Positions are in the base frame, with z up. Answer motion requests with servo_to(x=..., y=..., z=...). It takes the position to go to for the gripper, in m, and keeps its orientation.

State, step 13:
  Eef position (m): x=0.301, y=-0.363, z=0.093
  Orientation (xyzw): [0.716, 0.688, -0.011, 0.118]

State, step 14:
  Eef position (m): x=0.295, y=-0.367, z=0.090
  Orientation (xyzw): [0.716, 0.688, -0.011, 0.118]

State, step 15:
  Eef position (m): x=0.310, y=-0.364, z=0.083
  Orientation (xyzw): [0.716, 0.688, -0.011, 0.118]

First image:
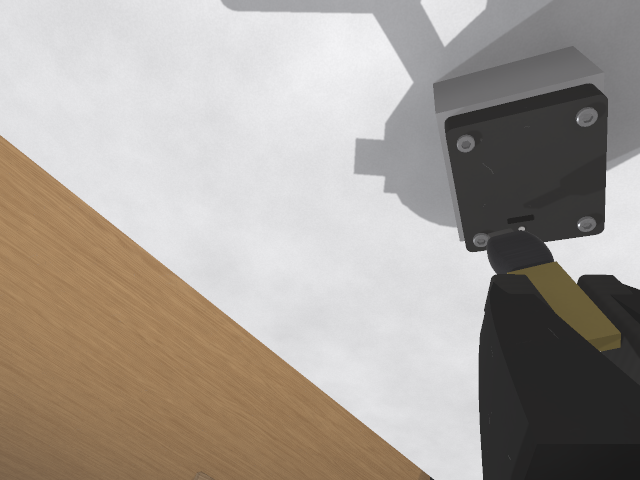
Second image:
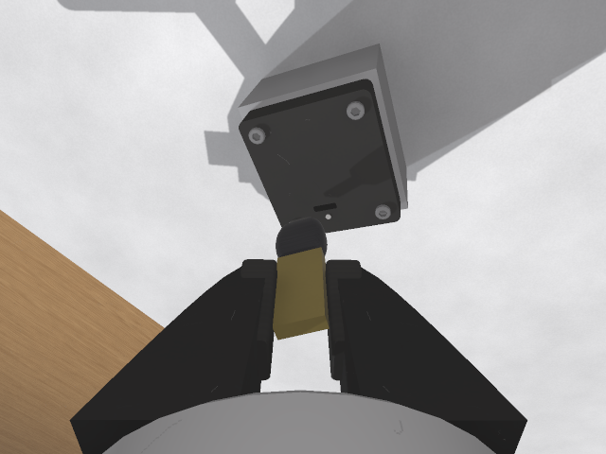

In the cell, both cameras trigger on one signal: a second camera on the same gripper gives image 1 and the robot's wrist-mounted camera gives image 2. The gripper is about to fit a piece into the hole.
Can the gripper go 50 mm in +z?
servo_to(x=0.310, y=-0.364, z=0.133)
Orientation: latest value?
[0.716, 0.688, -0.011, 0.118]
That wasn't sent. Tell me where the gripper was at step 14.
x=0.295, y=-0.367, z=0.090
